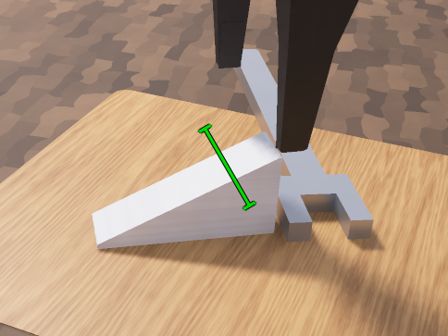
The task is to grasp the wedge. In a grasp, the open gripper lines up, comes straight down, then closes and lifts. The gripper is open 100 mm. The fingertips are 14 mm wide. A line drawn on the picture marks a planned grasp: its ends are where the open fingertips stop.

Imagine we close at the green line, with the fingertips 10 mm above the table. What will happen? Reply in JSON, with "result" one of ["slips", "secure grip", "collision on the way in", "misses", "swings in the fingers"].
{"result": "collision on the way in"}
